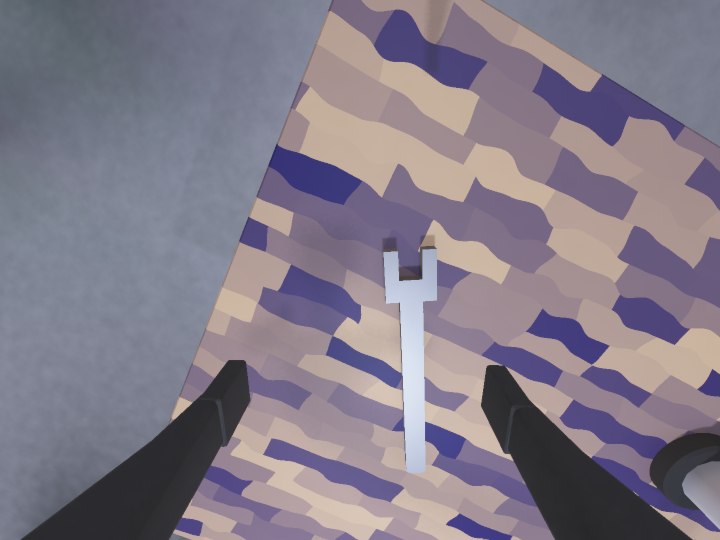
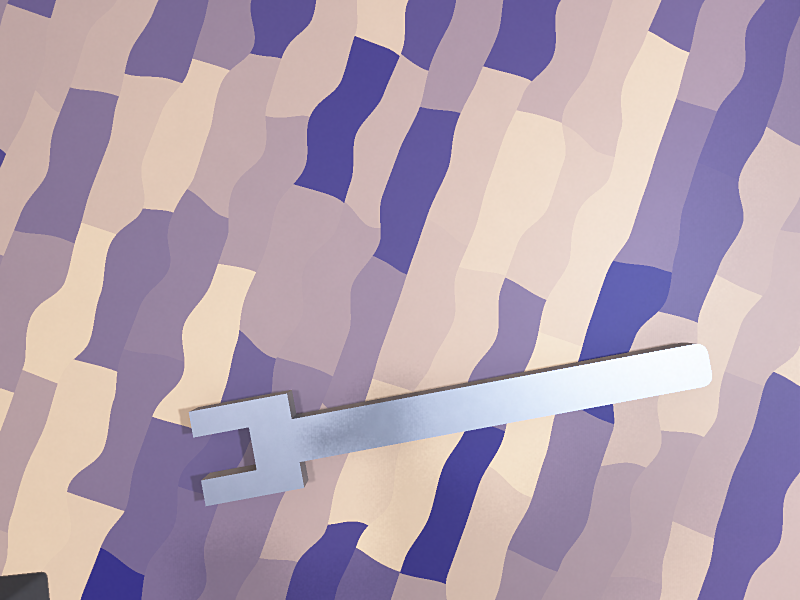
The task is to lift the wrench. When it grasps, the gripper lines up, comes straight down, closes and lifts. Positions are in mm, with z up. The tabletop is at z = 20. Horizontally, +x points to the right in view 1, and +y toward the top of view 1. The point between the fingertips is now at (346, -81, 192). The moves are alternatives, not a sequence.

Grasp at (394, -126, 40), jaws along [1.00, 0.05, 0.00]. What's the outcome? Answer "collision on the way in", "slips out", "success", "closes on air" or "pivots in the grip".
closes on air

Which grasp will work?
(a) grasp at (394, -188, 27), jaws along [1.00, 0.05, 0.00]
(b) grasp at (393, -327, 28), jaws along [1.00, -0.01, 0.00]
(a)

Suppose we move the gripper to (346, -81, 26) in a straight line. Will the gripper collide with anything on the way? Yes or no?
Yes

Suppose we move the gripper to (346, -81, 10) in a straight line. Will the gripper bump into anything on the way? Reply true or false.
true
